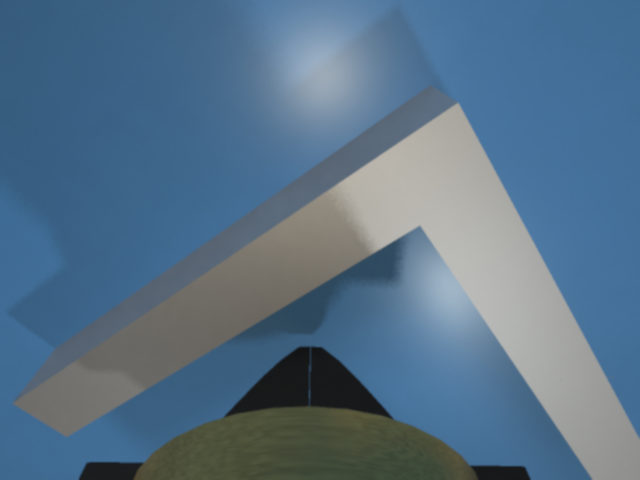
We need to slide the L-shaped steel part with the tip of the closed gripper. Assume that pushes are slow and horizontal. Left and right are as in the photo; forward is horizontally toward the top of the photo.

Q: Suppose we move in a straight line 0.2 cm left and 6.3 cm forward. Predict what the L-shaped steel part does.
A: It slides, and turns clockwise by about 20° (seen from above).

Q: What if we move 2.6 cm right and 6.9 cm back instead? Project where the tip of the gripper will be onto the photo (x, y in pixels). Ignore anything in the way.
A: [376, 476]

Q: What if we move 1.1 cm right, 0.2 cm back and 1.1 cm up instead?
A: [346, 381]
